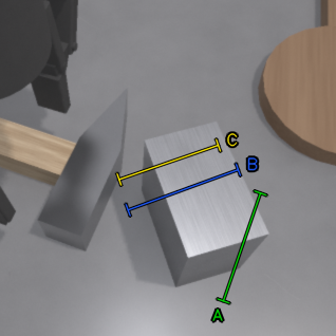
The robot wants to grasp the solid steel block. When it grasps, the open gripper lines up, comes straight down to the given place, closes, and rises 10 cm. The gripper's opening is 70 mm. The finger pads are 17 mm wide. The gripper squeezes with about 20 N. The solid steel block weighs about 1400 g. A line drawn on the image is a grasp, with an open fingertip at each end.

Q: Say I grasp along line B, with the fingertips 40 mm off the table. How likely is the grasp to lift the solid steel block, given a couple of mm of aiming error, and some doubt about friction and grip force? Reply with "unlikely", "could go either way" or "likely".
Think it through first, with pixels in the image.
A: Open fingertips: [128, 209] and [238, 169]
Way in: clear.
The fingers overlap it by 22 mm from their tips.
Width at the pads: 42 mm
Once gripped, the pads press on it head-on.
Weight: about 1400 g
Center of mass: [195, 208], 10 mm horizontally from the middle of where it's gripped
The pads can hold that.
Answer: likely
